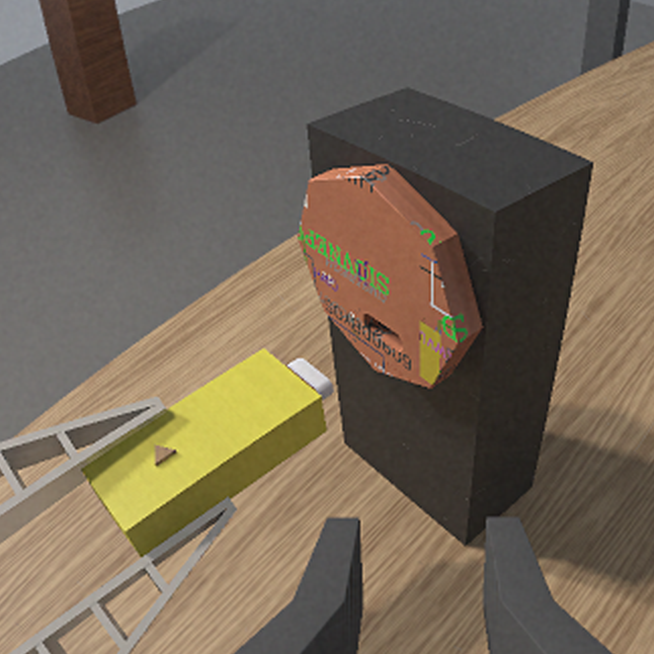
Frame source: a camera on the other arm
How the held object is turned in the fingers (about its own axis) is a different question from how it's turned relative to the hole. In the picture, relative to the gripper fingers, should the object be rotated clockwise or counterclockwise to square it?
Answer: It should be rotated clockwise.
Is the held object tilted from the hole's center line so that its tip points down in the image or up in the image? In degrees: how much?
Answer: 0°
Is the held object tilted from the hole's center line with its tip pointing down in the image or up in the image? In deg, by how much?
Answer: 0°
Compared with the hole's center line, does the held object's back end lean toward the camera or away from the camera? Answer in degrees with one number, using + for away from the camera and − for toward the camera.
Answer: 0
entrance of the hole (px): (382, 332)
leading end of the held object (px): (316, 374)
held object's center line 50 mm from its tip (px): (165, 475)
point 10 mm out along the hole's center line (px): (356, 349)
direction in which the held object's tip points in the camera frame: [0.71, -0.54, 0.45]
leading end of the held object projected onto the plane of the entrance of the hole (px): (378, 335)
